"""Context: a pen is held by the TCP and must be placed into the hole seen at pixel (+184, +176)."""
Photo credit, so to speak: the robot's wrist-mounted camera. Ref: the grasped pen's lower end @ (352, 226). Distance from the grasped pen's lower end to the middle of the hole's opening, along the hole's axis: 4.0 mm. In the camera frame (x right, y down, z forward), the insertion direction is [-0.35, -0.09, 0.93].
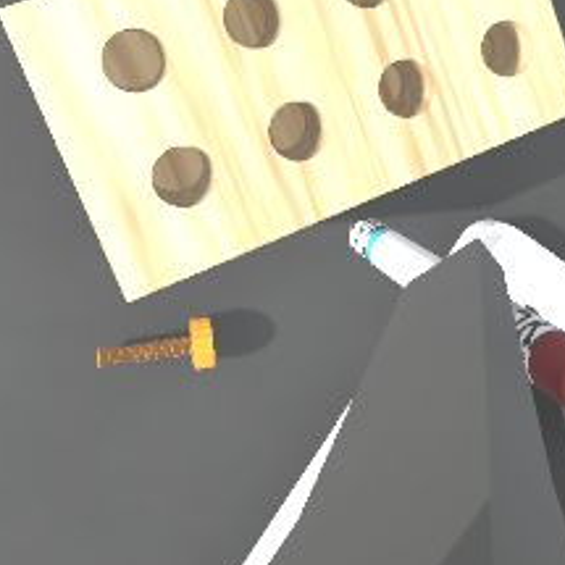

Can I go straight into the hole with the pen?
No. Move the pen 37.0 mm left and 12.9 mm up in the image. Then push it straight in.
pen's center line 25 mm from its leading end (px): (379, 245)
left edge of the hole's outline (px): (151, 177)
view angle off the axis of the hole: 8°
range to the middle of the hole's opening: 24.3 cm
